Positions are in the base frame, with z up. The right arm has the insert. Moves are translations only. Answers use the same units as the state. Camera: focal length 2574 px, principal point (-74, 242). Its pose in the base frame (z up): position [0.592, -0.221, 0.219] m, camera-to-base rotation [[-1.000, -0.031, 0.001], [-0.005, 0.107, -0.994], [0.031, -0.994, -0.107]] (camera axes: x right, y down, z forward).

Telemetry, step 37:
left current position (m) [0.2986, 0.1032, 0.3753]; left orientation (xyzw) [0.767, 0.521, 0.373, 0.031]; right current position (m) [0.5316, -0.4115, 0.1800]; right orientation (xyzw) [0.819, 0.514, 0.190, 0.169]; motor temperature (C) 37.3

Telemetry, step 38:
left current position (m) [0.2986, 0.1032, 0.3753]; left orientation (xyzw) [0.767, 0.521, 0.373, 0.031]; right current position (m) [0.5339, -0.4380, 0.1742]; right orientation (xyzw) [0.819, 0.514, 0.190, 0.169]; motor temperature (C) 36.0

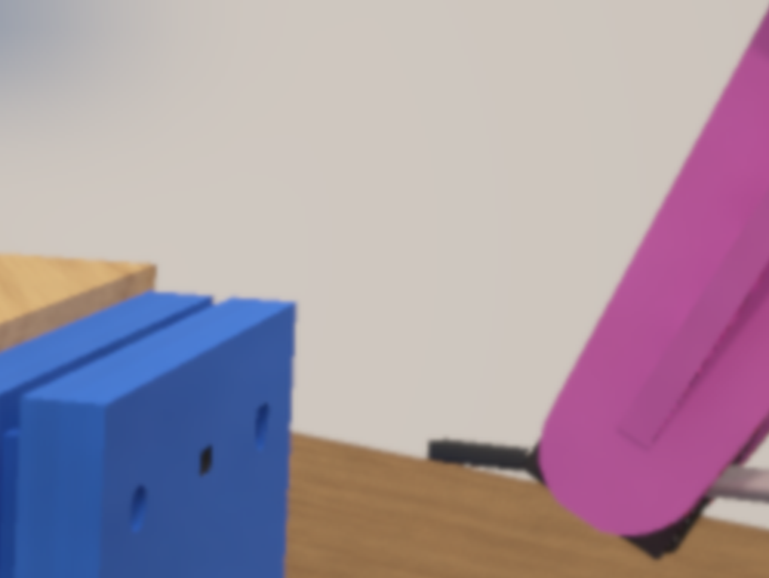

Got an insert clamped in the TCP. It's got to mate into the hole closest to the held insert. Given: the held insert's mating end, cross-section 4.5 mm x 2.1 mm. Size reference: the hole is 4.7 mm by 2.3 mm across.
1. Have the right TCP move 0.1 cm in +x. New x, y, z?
[0.5349, -0.4380, 0.1742]
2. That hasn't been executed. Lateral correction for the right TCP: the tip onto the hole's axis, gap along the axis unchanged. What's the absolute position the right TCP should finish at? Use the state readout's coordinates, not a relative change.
[0.5336, -0.4387, 0.1711]
